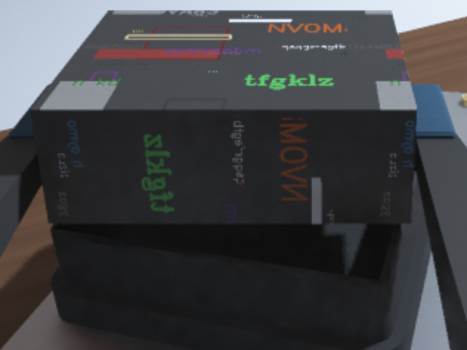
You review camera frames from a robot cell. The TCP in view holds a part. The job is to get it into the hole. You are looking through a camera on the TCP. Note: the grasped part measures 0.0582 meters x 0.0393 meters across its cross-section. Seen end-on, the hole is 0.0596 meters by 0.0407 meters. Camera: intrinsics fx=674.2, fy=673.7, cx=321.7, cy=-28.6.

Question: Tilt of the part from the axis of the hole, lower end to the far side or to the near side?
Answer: Far side
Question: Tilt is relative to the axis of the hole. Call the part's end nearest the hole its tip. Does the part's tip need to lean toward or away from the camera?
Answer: It needs to lean toward the camera.
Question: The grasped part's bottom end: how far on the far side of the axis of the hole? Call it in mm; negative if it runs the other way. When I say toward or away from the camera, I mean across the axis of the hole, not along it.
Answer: -1.3
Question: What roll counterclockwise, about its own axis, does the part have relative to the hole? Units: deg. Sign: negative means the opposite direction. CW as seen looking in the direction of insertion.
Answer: 17
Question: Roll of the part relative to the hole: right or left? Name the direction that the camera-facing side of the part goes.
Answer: Right
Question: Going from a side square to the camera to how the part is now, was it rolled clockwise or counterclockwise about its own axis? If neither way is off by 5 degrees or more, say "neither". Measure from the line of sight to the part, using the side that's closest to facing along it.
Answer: Clockwise
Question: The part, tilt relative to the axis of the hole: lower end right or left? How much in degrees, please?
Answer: 4 degrees left
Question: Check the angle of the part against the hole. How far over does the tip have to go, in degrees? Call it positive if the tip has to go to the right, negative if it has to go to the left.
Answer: +4°
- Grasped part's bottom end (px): (243, 152)
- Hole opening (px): (250, 179)
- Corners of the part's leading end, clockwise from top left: (118, 100), (388, 100), (411, 224), (48, 224)
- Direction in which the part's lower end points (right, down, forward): [0.00, 0.95, 0.33]
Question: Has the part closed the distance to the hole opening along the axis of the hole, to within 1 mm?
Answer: No
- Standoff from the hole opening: 6.9 mm
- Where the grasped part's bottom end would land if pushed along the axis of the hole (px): (247, 184)
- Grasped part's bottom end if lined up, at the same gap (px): (246, 148)
